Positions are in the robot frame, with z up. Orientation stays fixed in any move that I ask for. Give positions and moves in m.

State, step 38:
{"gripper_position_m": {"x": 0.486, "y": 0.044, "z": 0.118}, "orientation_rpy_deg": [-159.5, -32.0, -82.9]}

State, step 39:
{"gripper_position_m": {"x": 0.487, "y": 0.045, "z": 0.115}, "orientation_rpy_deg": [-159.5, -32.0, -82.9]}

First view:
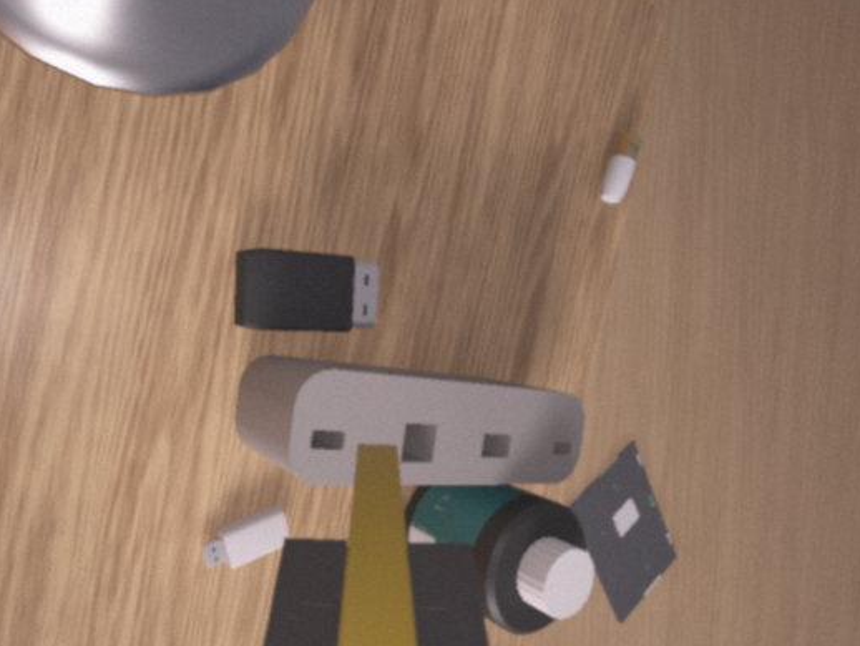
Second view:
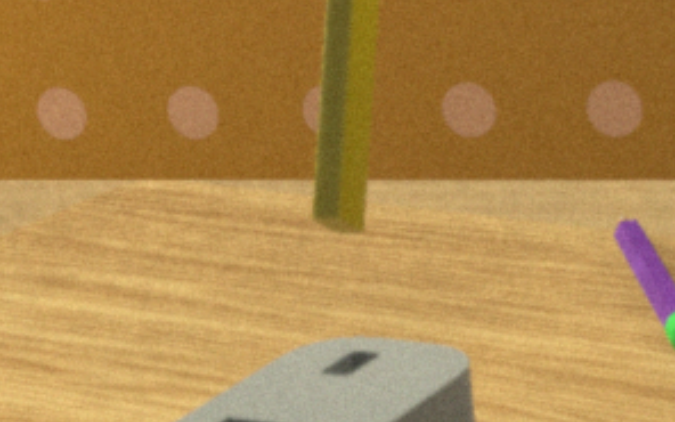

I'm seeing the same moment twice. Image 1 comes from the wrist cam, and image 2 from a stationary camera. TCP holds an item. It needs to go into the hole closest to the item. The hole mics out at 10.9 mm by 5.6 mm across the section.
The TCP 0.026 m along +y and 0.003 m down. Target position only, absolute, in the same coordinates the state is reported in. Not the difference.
{"x": 0.487, "y": 0.071, "z": 0.112}
